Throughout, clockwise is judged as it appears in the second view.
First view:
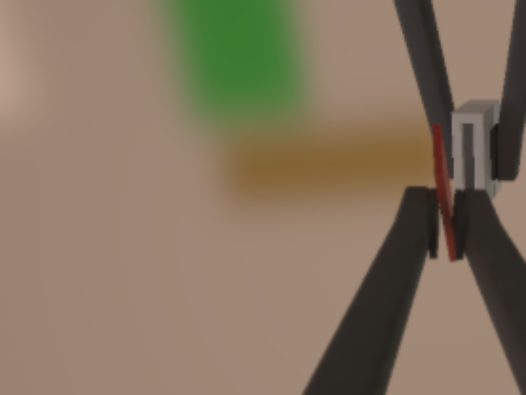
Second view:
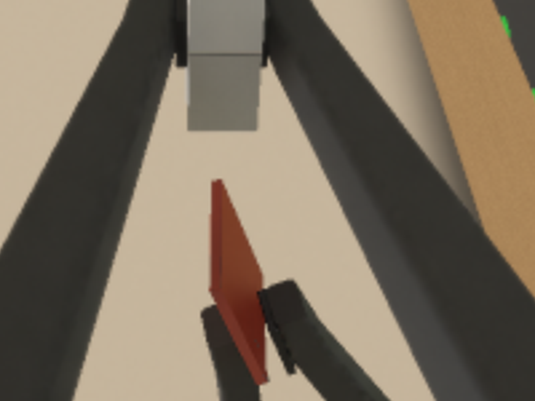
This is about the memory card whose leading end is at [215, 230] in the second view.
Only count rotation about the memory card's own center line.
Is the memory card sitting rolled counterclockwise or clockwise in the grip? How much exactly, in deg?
Clockwise, 12.5 degrees
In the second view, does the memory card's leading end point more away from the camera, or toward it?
Toward
